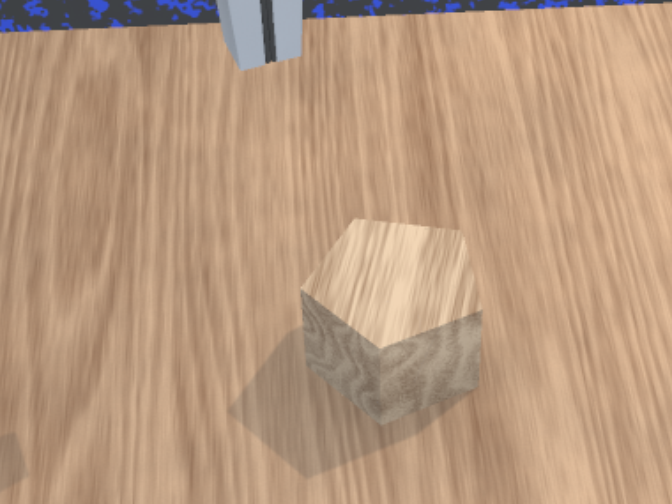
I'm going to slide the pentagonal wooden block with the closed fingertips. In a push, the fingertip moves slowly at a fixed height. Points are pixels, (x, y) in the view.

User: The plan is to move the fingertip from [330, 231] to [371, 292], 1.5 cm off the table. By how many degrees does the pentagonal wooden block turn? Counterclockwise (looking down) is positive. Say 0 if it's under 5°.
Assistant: 0
